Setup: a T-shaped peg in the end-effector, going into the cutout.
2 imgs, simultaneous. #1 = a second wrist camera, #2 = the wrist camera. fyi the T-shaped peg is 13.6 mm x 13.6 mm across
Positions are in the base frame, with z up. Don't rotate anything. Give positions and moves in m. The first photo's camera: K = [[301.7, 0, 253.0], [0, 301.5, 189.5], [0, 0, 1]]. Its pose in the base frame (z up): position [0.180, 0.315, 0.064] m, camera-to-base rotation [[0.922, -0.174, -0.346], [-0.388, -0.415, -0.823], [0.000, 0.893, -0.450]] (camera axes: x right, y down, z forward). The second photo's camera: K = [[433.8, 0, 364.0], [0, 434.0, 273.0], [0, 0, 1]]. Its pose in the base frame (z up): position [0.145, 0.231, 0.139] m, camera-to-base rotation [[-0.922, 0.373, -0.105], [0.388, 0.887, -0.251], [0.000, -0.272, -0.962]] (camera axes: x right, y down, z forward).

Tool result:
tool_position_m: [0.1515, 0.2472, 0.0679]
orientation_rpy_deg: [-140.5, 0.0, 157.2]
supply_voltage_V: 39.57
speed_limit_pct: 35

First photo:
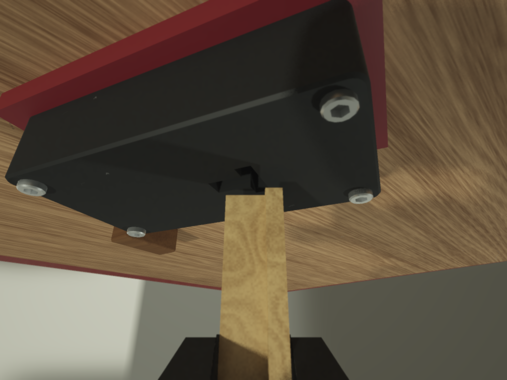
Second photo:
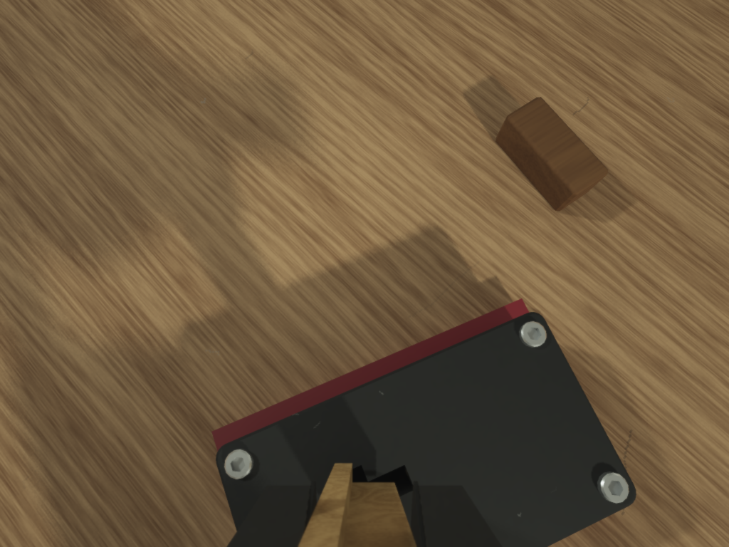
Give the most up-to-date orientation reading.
[-140.5, 0.0, 157.2]
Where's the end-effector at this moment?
[0.1515, 0.2472, 0.0679]
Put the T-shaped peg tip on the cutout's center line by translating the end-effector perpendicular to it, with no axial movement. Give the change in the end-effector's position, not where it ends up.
[-0.0042, 0.0013, 0.0000]
